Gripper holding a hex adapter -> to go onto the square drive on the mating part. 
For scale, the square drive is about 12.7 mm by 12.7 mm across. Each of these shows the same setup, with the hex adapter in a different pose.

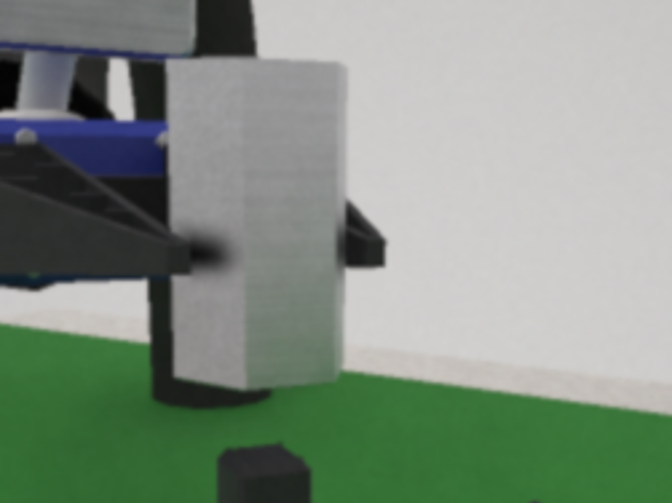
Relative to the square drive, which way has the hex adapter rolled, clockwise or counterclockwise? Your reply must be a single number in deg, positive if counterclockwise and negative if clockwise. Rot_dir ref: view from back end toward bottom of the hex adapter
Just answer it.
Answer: 0
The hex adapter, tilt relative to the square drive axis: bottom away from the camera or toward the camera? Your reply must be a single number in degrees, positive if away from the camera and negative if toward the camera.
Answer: 0
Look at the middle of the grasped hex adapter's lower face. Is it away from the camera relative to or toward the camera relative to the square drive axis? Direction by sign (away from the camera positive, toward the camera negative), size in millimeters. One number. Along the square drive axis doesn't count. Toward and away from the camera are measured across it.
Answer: -0.1
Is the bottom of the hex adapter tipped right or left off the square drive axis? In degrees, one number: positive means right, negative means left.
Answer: 0
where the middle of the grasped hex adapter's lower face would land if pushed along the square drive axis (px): [262, 452]

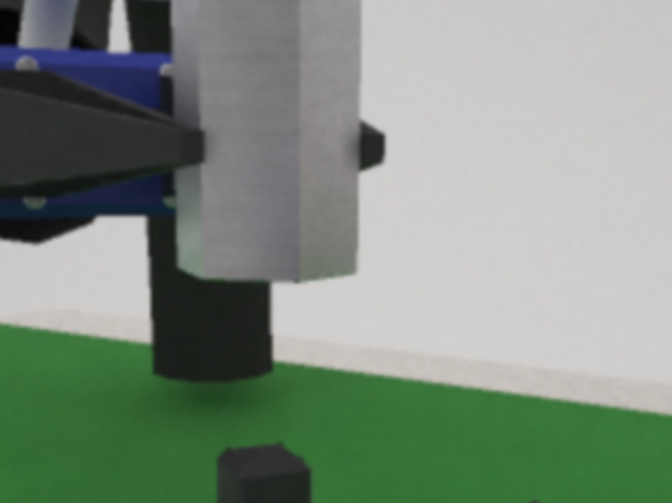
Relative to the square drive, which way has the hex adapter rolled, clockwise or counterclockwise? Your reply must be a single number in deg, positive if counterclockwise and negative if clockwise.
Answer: -31
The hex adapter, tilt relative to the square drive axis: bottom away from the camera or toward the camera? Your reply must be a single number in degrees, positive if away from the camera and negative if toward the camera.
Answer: 0
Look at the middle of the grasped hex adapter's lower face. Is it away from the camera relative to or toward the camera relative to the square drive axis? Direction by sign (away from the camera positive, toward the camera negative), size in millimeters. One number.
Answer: 1.3
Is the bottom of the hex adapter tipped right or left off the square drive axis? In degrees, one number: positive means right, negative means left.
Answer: 0
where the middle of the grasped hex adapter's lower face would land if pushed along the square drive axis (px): [267, 450]

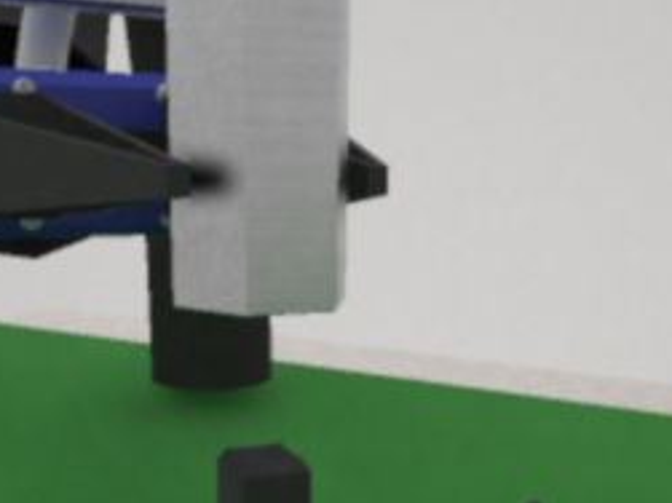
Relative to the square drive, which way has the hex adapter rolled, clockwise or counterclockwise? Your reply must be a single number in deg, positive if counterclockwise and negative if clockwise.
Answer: 0
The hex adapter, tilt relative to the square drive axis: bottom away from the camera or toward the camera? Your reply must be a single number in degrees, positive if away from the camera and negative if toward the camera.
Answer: 0
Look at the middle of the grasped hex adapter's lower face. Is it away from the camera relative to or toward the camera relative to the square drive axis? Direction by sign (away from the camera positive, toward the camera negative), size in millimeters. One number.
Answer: 0.0
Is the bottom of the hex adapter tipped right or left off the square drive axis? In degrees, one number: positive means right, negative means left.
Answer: 0
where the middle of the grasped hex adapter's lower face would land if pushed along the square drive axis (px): [263, 452]

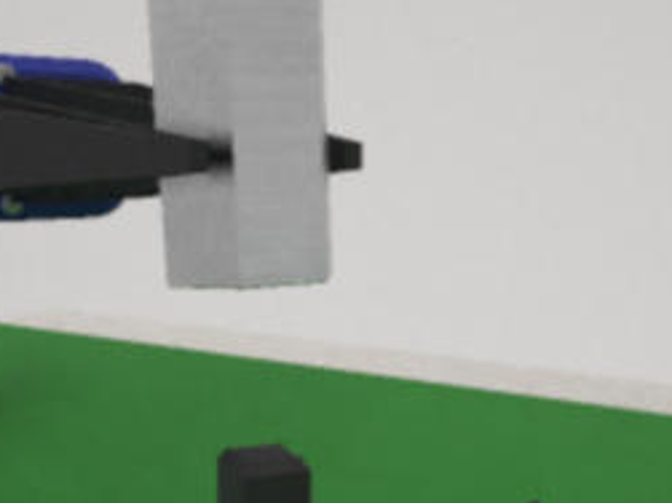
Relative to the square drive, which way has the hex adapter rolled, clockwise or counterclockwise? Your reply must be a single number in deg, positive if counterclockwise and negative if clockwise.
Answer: 3
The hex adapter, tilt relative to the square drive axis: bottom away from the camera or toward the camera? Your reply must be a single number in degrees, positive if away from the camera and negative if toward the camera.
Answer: -3
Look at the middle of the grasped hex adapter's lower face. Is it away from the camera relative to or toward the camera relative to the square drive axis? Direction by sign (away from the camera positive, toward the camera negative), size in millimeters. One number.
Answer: 4.6
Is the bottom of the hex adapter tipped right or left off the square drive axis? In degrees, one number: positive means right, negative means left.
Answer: 3
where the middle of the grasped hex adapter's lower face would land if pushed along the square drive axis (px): [254, 444]

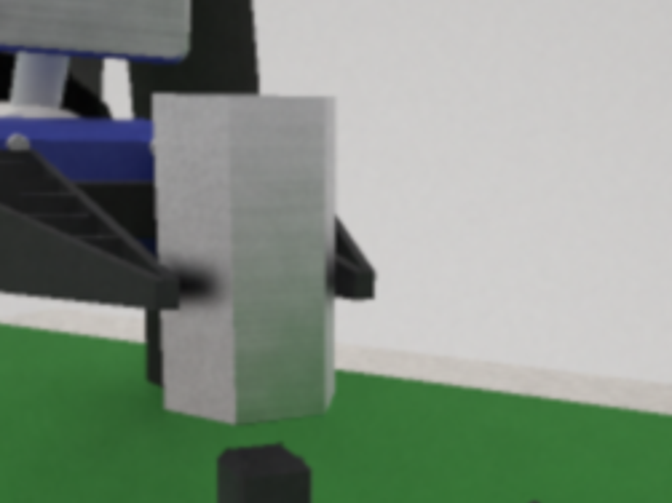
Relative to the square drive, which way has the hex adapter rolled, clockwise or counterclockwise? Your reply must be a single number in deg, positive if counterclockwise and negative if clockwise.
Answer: 0
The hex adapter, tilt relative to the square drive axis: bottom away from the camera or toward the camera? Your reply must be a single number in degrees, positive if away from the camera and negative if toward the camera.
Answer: 1
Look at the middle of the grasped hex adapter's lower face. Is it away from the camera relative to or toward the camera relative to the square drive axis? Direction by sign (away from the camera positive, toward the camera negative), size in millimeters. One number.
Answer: -1.0
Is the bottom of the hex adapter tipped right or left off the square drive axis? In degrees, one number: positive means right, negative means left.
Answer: 1
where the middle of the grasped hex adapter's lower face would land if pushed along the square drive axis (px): [253, 454]

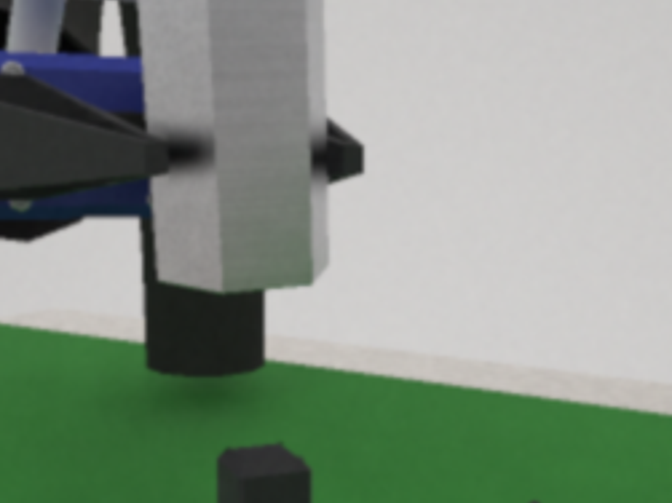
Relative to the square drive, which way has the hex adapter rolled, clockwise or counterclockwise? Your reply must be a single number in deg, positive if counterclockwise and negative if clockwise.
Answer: -4
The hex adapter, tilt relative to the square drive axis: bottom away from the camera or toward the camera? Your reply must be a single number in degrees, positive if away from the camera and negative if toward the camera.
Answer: 5
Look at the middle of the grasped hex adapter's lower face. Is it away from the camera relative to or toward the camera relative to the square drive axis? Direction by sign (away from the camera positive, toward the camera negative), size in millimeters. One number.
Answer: 7.1
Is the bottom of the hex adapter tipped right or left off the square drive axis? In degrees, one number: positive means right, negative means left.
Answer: 2
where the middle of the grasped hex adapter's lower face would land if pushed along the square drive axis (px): [247, 441]

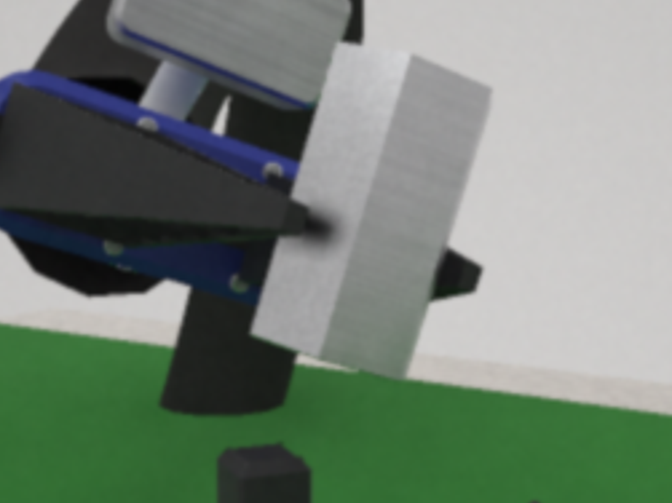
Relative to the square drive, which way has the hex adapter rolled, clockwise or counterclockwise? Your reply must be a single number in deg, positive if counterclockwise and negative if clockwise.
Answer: -3
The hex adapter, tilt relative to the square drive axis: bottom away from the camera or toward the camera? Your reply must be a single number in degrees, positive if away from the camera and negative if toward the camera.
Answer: -7
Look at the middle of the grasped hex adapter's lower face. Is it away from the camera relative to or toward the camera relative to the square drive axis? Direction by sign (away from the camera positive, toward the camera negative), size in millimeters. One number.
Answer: 4.0
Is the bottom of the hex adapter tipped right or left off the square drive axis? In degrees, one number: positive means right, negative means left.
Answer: -17
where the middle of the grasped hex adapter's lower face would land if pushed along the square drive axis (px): [329, 445]
